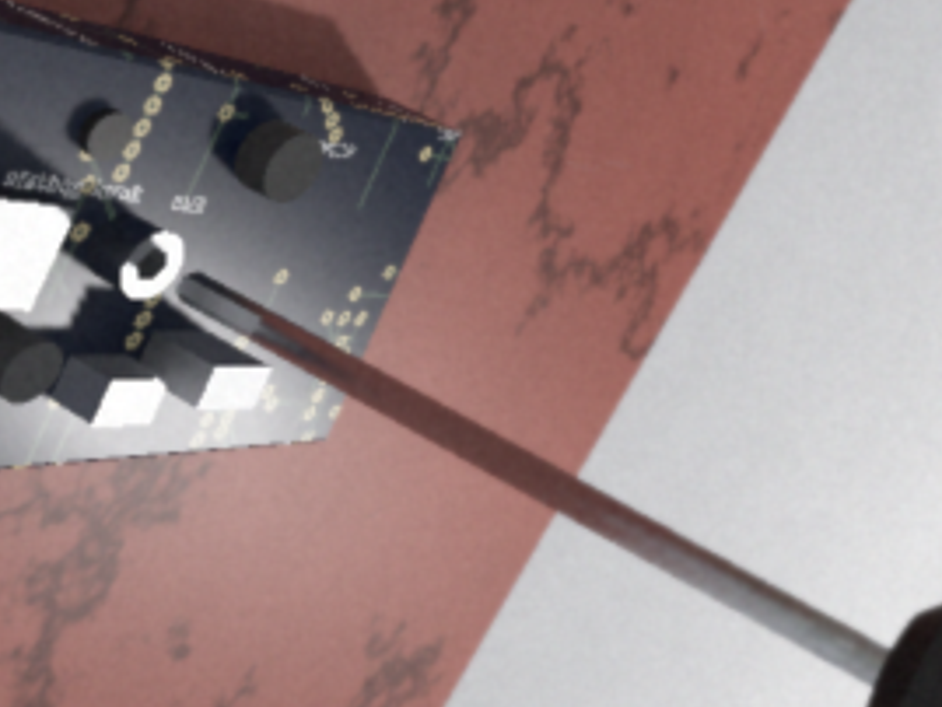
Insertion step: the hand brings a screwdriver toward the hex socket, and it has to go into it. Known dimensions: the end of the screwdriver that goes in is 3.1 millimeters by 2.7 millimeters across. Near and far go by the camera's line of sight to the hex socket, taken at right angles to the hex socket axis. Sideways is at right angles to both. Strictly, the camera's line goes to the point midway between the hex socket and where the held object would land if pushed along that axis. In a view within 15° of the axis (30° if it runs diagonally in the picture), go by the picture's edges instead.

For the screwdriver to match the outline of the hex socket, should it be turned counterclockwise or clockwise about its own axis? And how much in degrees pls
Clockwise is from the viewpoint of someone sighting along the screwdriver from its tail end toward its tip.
Unclear from this view: probably between 44 deg clockwise and 9 deg clockwise. A closer look or another angle would help.
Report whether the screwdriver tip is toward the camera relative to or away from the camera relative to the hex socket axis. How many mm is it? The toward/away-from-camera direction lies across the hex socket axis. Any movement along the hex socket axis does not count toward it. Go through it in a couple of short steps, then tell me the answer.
Tip at [187, 285], hex socket at [152, 265]
Gap along the axis ≈ 2.2 mm
Pushed straight in, it lands at [171, 276]
Its miss has a component of 21.2 px away from the camera
Scale that way ≈ 7.37 px/mm
Offset = 21.2 / 7.37 = 2.9 mm
Answer: away, 2.9 mm
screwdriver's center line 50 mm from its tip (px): [625, 526]
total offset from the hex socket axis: 2.9 mm
